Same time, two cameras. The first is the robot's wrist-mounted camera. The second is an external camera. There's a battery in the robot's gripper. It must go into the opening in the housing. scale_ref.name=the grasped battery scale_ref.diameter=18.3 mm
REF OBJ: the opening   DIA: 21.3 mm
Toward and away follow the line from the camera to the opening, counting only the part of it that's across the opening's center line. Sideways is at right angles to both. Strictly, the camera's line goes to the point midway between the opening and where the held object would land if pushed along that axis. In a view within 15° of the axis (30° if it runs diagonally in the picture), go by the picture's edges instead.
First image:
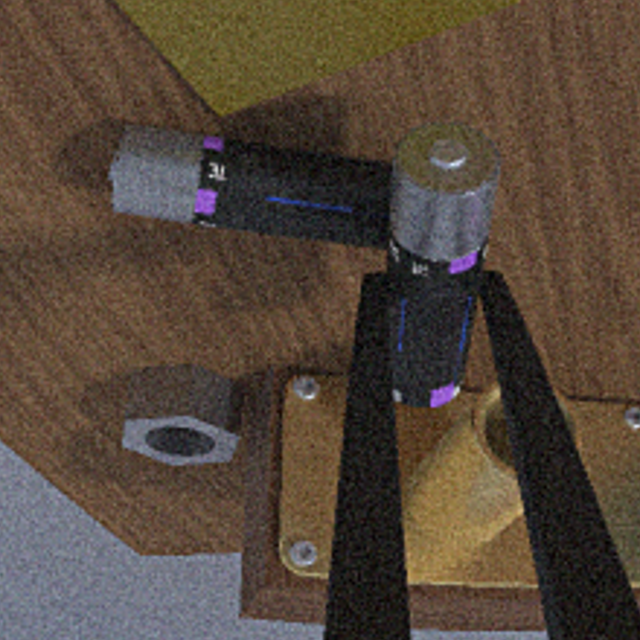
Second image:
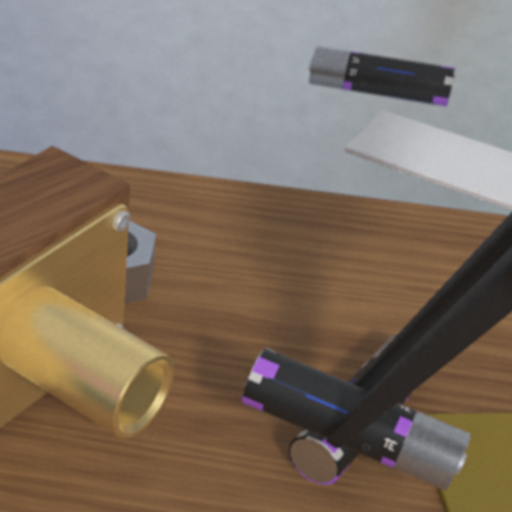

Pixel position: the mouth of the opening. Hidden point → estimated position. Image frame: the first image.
(528, 427)

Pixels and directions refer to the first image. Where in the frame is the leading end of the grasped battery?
(421, 373)

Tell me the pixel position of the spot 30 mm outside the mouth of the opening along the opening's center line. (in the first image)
(585, 367)

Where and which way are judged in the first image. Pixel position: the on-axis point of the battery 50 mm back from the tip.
(440, 216)

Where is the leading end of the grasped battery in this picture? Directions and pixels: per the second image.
(253, 375)

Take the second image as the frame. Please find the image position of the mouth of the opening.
(145, 397)

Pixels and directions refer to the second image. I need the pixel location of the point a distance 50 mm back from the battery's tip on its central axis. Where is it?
(409, 441)

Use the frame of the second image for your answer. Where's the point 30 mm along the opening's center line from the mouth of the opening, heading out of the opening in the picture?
(226, 446)

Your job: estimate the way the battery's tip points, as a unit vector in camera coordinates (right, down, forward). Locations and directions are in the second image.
[-0.88, -0.38, 0.27]

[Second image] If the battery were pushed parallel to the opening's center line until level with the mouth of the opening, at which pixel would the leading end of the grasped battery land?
(209, 350)

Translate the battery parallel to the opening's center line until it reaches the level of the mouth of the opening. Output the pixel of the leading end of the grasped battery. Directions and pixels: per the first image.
(397, 406)

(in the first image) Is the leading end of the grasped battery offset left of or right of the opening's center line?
left

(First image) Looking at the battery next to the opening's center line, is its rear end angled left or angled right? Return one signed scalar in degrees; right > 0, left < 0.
-15

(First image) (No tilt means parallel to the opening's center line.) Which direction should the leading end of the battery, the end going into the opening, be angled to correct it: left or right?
left

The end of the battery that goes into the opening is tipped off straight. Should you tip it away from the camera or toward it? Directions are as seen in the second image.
away
